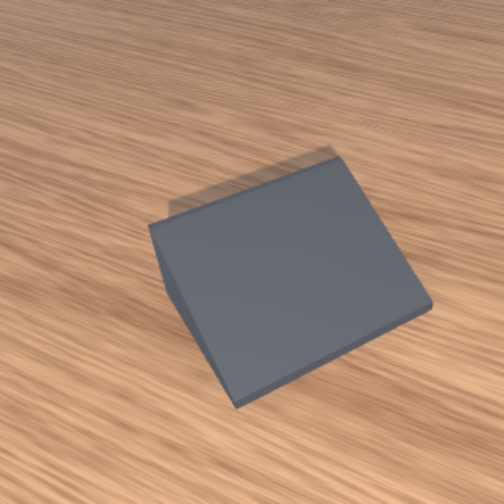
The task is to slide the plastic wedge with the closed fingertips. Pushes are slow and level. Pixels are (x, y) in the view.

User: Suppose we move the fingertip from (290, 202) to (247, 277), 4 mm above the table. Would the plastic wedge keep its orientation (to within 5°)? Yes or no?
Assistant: No
